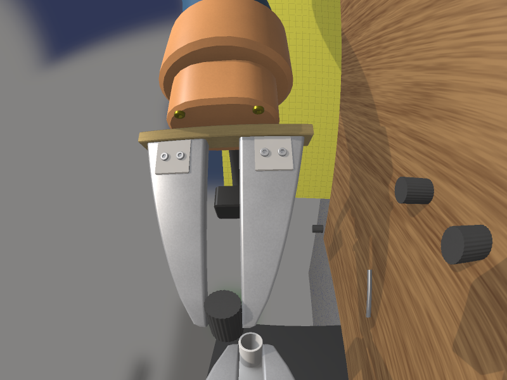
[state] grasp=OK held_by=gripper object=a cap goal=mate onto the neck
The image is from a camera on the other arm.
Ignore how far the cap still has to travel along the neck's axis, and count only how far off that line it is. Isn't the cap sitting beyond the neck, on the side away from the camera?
Yes

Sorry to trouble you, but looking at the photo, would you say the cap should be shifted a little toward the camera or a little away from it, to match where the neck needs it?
toward

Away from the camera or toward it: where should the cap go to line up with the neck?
Toward it

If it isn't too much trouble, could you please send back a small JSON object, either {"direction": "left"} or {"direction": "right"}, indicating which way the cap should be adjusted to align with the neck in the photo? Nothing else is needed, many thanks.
{"direction": "right"}

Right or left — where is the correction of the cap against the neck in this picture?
Right

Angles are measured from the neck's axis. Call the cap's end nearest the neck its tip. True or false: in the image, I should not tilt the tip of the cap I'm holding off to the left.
False
